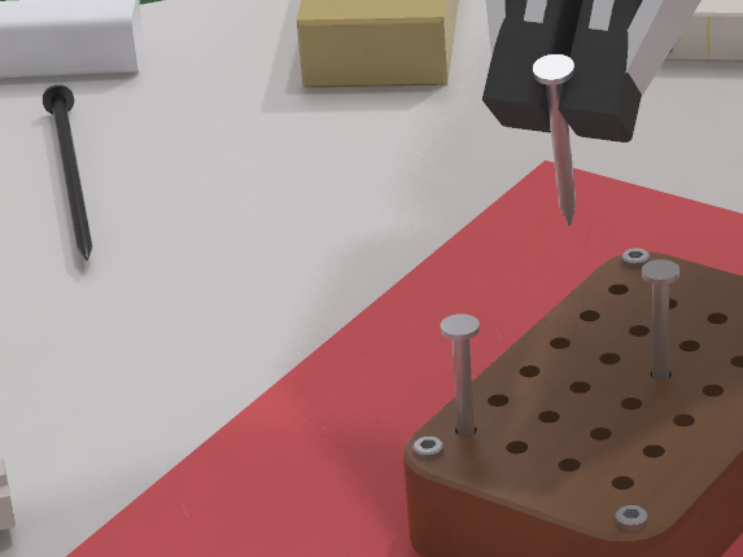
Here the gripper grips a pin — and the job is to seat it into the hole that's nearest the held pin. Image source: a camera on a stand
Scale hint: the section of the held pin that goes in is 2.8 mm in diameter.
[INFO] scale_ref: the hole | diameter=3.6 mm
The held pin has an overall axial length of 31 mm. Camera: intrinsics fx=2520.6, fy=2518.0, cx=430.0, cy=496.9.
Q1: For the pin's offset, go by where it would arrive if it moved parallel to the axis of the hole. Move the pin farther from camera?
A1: Yes
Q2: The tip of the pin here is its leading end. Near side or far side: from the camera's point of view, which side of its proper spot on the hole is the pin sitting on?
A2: Near side
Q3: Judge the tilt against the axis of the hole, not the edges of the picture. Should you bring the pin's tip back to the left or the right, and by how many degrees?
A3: The left, 3°
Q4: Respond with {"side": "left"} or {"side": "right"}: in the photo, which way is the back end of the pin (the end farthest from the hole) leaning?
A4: {"side": "left"}
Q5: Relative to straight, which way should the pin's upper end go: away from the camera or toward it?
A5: Its upper end should go away from the camera.
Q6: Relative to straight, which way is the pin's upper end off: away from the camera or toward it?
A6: Its upper end is off toward the camera.
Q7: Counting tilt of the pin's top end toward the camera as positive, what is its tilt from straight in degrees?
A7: 10°
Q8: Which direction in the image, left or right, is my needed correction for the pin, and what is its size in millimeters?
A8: Right, 1 mm
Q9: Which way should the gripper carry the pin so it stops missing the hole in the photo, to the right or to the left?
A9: It should carry it to the right.
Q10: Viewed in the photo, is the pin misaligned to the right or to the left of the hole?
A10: Left
